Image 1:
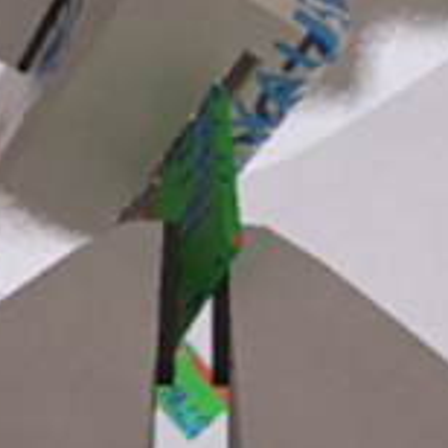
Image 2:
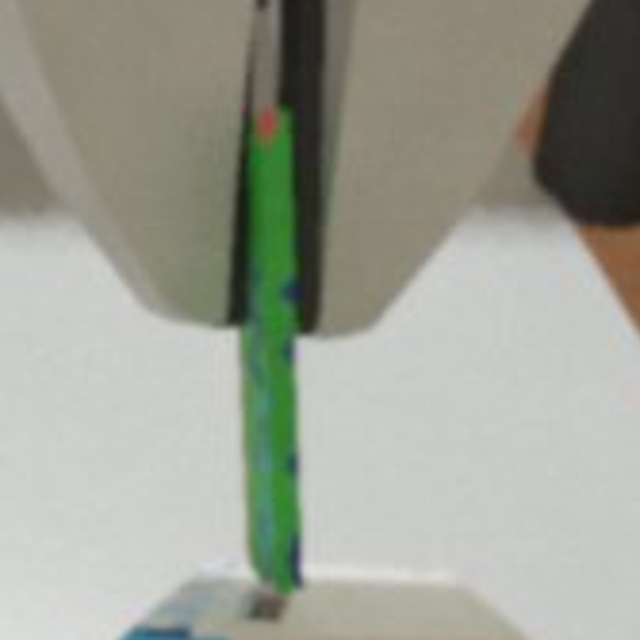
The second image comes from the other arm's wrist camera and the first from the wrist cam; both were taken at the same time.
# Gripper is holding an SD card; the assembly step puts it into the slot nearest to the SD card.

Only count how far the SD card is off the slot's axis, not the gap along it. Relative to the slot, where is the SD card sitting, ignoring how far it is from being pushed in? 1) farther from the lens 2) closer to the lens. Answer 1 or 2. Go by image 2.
1
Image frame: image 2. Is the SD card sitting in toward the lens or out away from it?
out
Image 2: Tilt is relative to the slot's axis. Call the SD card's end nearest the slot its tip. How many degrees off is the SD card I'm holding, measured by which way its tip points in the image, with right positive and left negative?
3.1°
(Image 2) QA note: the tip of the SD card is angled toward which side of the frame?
Right
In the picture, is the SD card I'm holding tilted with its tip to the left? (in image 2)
No
